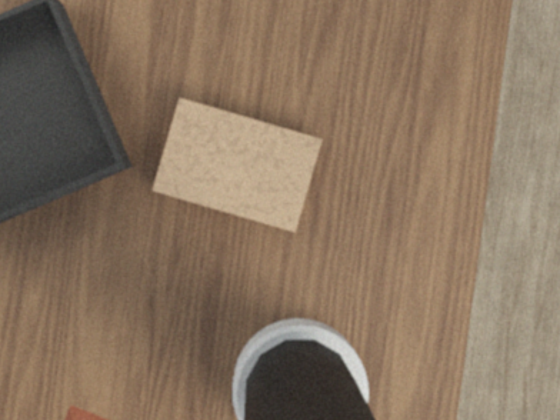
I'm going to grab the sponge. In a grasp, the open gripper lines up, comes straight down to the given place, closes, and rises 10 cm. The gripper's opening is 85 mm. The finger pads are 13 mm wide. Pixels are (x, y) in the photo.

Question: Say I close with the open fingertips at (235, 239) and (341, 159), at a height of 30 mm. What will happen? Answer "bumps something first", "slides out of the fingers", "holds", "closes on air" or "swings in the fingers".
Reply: closes on air
